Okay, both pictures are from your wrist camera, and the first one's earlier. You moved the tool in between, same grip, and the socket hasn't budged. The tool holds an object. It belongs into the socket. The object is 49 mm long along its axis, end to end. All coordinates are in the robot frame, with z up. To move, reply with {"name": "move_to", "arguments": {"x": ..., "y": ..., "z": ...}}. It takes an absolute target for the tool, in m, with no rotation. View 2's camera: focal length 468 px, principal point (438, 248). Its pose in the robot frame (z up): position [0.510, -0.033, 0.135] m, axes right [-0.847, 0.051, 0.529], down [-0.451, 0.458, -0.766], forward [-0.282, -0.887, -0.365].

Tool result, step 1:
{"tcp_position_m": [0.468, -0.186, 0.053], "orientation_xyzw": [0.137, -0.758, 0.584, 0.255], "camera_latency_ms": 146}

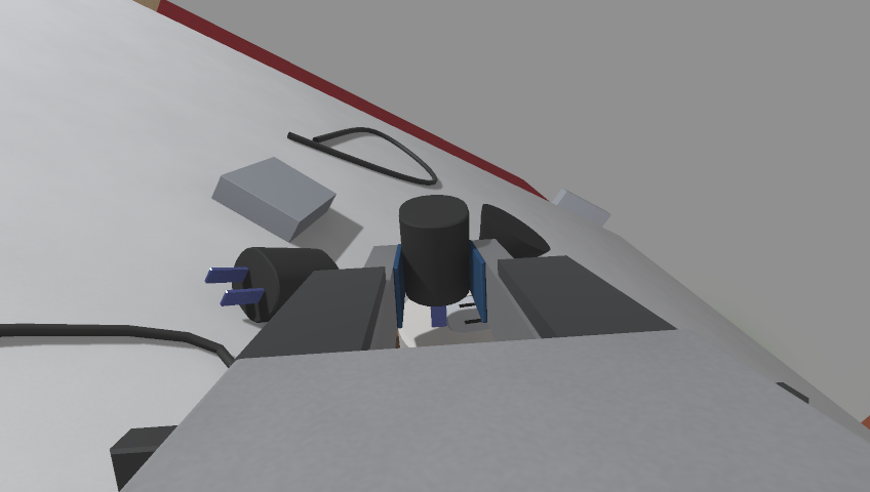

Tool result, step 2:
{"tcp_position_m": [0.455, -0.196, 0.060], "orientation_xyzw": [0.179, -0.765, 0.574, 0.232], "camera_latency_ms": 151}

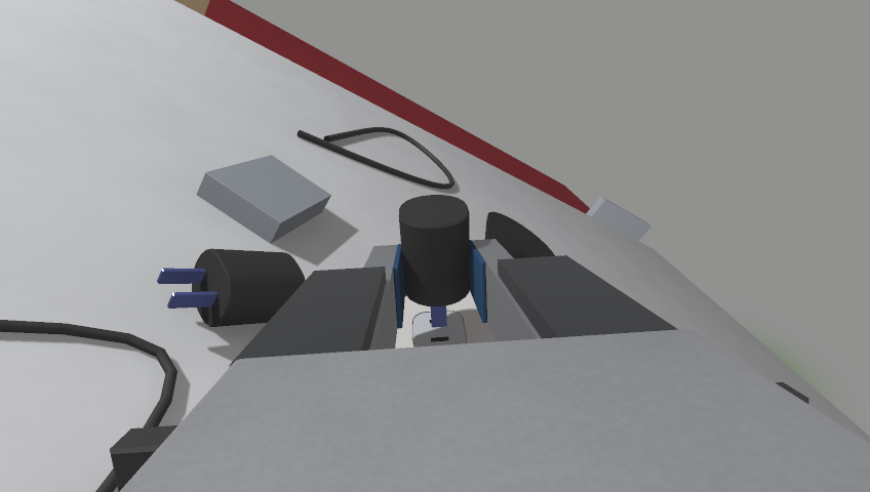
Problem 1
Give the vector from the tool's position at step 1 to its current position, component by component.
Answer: [-0.013, -0.010, 0.007]
